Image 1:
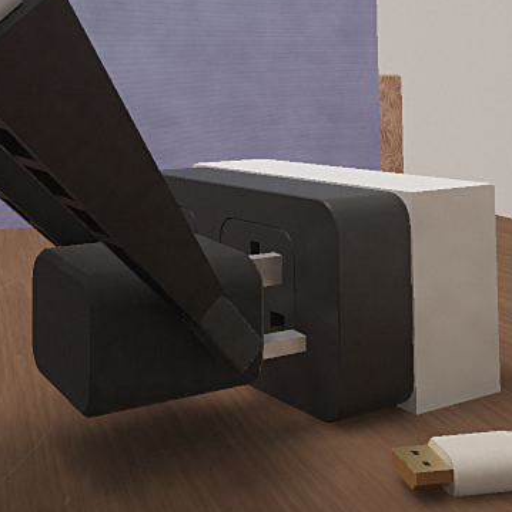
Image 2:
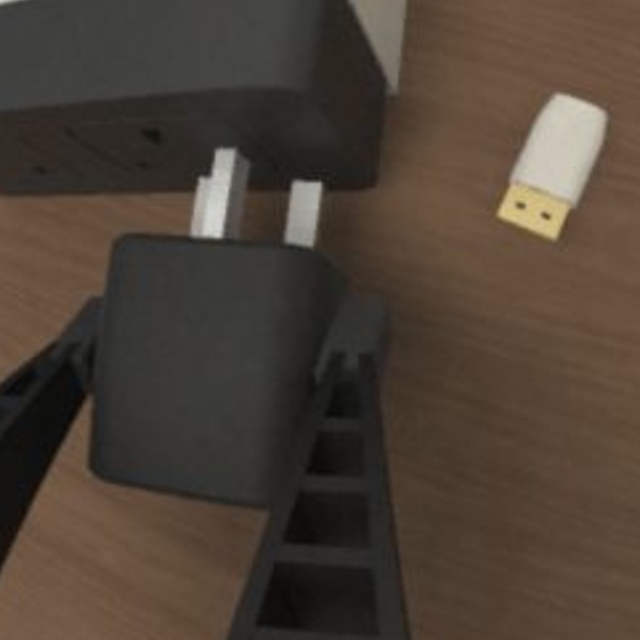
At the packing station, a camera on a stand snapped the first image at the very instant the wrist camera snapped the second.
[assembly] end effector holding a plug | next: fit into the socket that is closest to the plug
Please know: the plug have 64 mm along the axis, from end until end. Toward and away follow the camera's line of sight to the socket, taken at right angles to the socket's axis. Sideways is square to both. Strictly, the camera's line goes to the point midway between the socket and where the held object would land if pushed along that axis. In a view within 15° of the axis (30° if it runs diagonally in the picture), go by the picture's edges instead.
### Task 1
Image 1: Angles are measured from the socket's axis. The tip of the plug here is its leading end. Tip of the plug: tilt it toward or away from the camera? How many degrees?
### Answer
Away, 2°
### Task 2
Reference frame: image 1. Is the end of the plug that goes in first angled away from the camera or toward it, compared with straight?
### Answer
toward
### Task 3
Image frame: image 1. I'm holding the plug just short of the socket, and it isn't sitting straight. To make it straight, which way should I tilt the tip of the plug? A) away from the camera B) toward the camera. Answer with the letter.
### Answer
A
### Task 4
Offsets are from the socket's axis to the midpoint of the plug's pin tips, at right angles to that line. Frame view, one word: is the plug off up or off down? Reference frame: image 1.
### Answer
down
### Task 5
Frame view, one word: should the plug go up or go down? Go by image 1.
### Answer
up
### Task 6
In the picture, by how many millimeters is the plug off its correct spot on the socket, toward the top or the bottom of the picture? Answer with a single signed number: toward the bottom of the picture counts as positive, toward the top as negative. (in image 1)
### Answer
+5 mm
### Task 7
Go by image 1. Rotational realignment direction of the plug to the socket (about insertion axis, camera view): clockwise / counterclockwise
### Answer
counterclockwise
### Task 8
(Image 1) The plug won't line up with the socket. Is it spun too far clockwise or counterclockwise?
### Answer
It's spun 3° too far clockwise.
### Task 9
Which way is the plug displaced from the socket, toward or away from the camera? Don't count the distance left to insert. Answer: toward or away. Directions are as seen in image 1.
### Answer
toward
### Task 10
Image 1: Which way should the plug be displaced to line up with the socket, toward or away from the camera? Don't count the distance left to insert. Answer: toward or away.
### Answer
away
